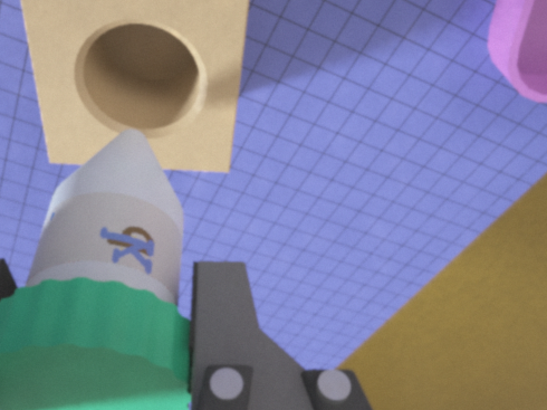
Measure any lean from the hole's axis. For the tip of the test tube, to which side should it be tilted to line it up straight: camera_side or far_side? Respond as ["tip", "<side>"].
["tip", "far_side"]
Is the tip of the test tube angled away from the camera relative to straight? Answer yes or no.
no
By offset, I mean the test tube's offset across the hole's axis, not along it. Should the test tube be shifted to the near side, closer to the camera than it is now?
Yes
